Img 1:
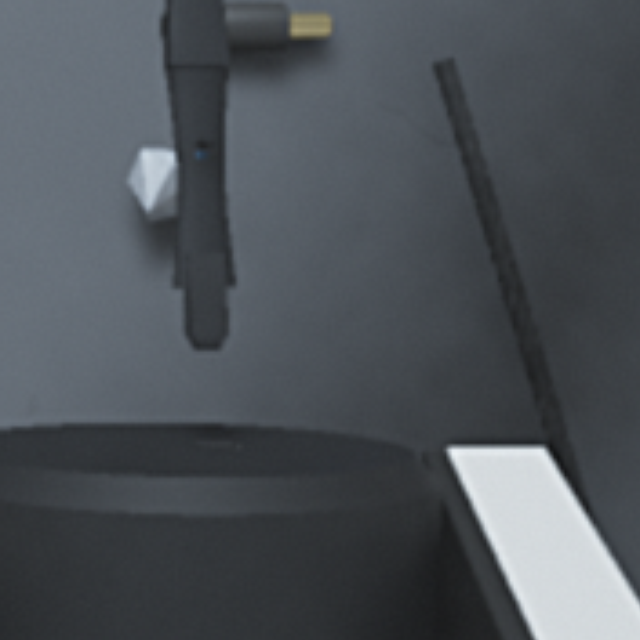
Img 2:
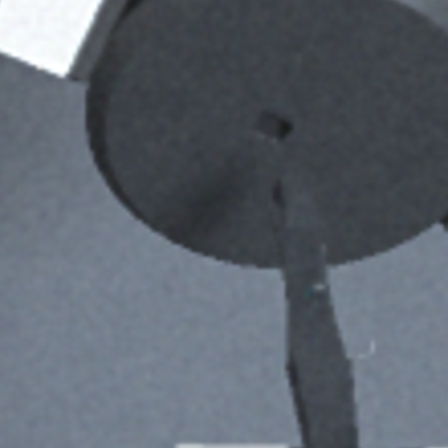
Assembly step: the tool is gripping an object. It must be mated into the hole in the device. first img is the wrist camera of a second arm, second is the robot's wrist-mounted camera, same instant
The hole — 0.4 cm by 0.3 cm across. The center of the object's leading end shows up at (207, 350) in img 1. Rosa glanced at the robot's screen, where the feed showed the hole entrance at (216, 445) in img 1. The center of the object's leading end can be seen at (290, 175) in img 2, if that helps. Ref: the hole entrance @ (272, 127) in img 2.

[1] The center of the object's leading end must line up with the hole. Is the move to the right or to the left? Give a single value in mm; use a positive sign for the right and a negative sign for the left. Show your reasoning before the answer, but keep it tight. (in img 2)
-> Leading end at (290, 175), hole at (272, 127)
Gap along the axis ≈ 8.4 mm
Pushed straight in, it lands at (287, 122)
Its miss has a component of 15.4 px to the right
Scale that way ≈ 9.46 px/mm
Offset = 15.4 / 9.46 = 1.6 mm
=> -1.6
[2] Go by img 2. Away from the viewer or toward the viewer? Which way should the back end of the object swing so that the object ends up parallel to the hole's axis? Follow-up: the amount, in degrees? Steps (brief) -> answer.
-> If it were straight, the object would be seen about 42° from end-on
It's seen about 43° from end-on
Its back end leans 43 - 42 = 1° away from the viewer, so its leading end points toward the viewer
=> 1° toward
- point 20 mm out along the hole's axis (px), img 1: (220, 219)
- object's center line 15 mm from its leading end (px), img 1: (201, 179)
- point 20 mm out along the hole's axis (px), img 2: (278, 262)
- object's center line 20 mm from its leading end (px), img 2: (312, 323)
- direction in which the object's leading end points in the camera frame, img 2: [-0.14, -0.69, 0.71]
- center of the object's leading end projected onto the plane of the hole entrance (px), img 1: (205, 447)
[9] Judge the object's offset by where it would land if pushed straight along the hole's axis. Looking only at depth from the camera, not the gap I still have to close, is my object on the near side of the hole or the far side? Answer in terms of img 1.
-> It's on the near side.
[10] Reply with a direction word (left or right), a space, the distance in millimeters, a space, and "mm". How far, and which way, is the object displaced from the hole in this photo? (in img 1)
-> left 0.9 mm
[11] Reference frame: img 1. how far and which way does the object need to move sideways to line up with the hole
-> 0.9 mm right
